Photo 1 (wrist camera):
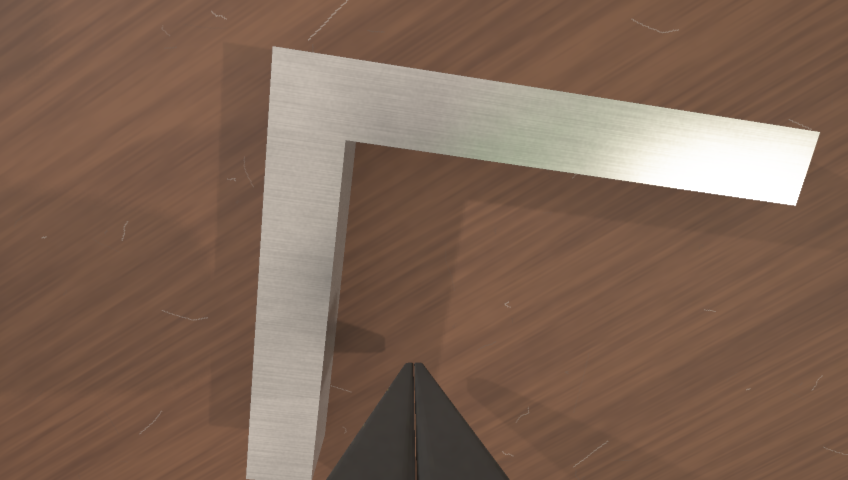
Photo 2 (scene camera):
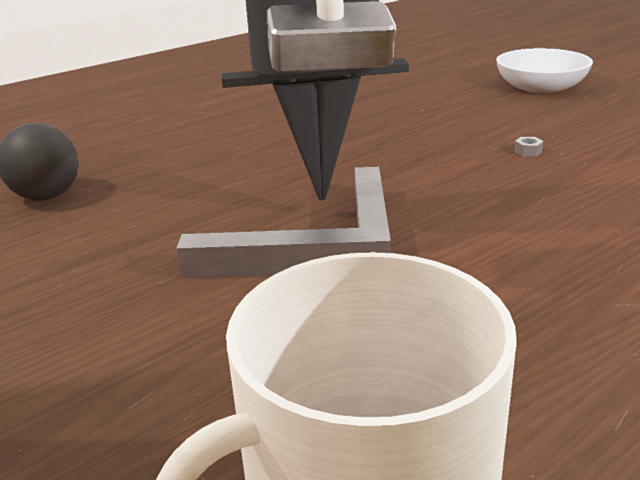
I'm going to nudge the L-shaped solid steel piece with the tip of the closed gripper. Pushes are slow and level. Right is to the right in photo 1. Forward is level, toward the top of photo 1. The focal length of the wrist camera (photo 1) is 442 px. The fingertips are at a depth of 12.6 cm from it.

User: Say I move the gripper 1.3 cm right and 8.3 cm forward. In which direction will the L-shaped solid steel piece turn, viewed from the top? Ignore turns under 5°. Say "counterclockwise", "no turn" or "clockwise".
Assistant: no turn
